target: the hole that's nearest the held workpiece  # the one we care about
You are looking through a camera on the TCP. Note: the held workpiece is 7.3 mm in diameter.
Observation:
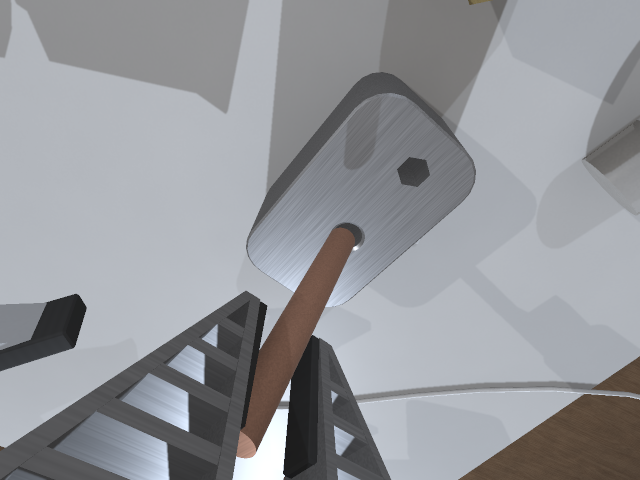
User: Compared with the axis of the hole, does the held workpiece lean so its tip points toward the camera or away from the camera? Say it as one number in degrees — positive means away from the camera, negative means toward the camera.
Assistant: 1
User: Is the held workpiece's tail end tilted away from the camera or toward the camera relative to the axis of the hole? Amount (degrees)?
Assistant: 1° toward
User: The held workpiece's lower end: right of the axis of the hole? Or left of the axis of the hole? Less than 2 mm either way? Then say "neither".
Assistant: neither
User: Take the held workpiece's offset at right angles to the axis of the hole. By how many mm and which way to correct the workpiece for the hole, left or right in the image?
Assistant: 1.5 mm right
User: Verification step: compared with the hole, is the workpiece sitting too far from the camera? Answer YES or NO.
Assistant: NO
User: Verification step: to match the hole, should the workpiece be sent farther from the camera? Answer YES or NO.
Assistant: YES
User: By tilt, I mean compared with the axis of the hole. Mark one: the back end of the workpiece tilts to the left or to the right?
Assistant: left
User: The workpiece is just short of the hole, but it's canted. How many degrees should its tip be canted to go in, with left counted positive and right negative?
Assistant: +14°
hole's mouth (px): (347, 237)
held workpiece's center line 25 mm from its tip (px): (312, 295)
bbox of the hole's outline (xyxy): [332, 224, 362, 249]
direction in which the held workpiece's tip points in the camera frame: [0.31, -0.49, 0.82]
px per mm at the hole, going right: 3.4
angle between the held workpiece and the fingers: 17°
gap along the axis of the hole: 9.4 mm
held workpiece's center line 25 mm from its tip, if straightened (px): (339, 299)
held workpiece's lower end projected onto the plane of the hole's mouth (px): (342, 222)
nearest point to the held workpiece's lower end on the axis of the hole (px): (346, 254)
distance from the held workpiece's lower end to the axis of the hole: 5.1 mm
